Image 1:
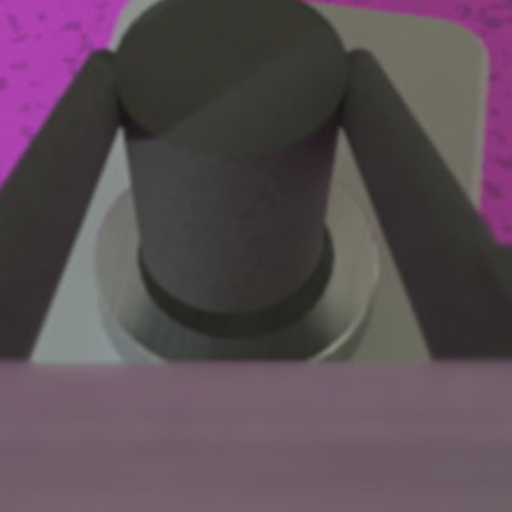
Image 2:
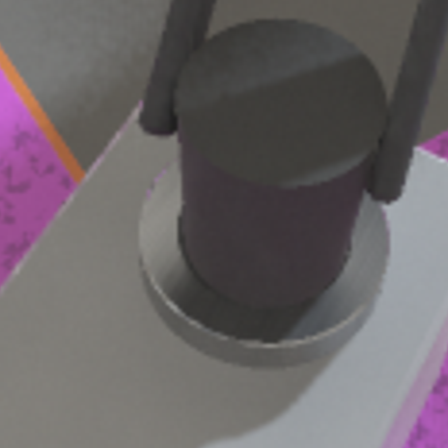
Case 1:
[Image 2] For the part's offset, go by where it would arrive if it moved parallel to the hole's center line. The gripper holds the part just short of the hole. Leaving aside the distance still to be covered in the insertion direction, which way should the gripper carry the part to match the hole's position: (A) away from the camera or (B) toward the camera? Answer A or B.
A
